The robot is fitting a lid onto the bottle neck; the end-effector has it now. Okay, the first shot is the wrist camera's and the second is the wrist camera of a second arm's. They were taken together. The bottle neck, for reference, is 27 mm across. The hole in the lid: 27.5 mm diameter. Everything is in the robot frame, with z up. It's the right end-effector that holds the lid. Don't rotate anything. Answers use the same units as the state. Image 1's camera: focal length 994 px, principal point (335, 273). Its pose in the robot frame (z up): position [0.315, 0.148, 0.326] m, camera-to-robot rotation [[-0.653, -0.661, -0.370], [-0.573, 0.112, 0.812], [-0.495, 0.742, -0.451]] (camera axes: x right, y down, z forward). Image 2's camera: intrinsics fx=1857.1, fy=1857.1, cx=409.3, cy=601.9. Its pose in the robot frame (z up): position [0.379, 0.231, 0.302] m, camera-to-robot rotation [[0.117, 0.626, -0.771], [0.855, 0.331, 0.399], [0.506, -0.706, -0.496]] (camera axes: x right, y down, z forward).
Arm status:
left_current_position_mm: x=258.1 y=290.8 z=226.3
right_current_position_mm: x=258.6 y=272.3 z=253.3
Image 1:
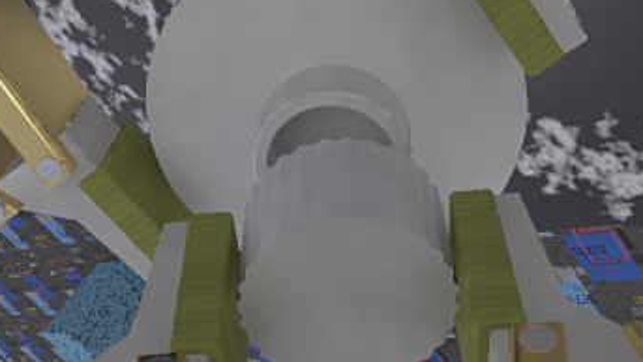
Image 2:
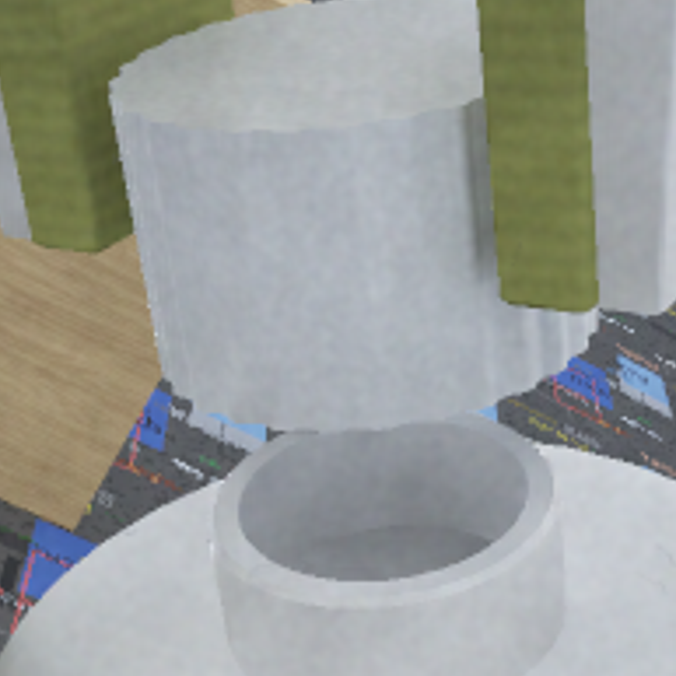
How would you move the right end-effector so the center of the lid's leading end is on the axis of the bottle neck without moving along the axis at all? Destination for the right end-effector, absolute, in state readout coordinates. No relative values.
x=263.7 y=271.1 z=252.7
